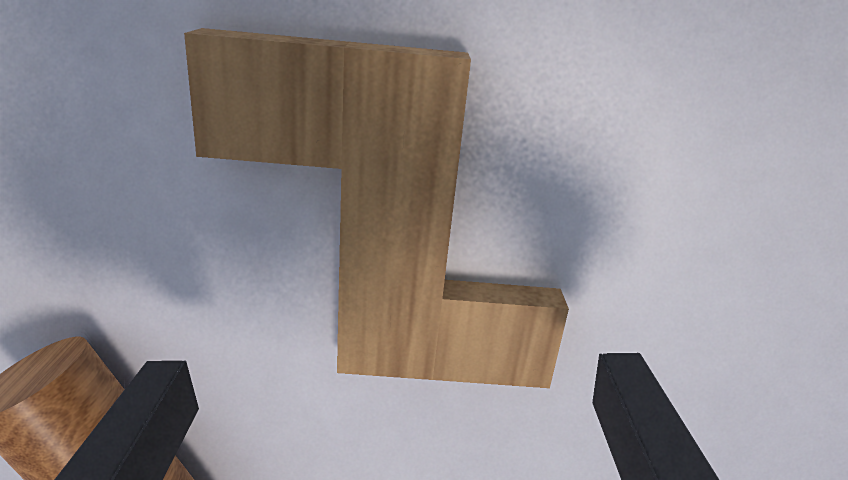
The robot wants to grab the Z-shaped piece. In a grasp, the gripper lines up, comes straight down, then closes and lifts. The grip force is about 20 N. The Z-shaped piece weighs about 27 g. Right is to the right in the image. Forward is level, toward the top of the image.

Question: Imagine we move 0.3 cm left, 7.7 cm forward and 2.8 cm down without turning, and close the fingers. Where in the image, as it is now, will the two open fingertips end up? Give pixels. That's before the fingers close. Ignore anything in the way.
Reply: (161, 27) and (593, 16)

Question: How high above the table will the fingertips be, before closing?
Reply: 0.5 cm

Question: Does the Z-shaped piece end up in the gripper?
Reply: No.

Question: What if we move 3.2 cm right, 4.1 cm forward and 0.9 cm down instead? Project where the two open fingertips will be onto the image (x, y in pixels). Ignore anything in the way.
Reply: (322, 210) and (760, 201)
